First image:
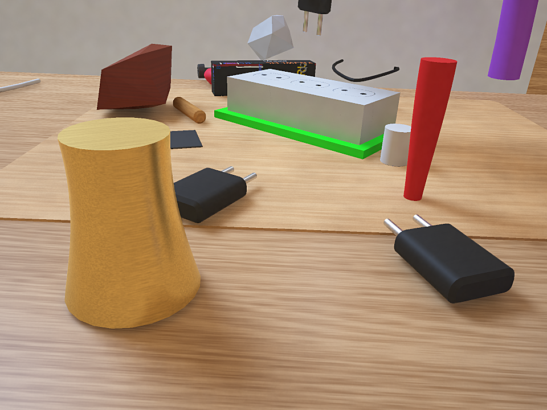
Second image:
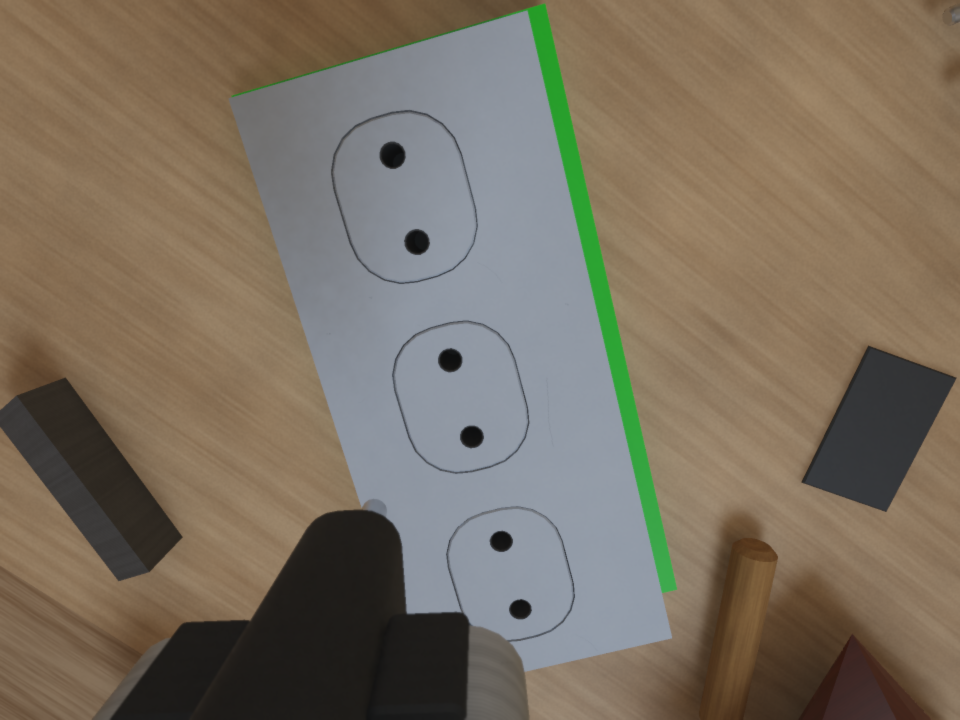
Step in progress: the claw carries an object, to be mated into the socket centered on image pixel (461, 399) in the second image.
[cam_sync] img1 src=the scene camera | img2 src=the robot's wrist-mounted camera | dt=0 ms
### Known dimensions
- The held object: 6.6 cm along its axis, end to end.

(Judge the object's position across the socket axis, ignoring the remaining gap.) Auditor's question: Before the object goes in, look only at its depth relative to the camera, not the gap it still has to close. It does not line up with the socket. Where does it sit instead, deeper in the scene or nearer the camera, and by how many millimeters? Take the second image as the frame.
Deeper in the scene, 21 mm
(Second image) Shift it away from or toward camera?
Toward
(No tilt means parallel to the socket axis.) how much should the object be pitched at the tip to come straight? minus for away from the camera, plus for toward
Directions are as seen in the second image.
+4°
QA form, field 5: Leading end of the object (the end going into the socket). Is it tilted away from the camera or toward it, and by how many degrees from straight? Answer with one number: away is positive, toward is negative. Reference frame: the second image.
4°
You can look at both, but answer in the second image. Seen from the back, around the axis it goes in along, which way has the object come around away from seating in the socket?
Clockwise
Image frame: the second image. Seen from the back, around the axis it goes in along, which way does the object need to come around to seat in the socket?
Counterclockwise
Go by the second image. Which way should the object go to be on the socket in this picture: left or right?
right
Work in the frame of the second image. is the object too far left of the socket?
yes
